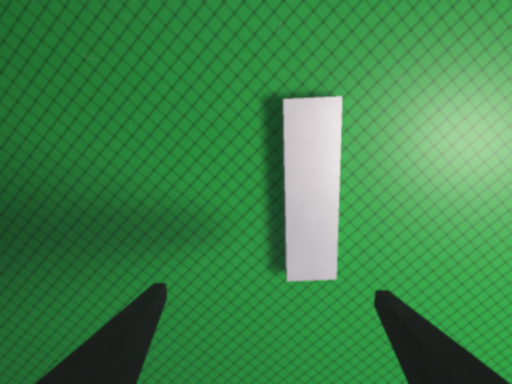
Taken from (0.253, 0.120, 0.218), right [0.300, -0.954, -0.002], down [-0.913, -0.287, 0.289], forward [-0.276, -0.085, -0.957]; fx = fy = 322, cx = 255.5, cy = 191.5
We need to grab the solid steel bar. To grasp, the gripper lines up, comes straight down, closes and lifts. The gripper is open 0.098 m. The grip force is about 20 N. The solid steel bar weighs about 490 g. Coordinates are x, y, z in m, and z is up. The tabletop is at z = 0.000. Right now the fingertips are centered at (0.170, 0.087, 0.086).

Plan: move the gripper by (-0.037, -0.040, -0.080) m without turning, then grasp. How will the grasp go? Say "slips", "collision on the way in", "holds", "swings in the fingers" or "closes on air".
closes on air

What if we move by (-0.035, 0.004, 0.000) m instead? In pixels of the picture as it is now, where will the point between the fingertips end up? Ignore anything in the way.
(240, 348)

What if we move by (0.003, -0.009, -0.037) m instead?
(283, 255)

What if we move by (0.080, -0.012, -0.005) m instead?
(356, 137)

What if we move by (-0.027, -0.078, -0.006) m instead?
(394, 366)
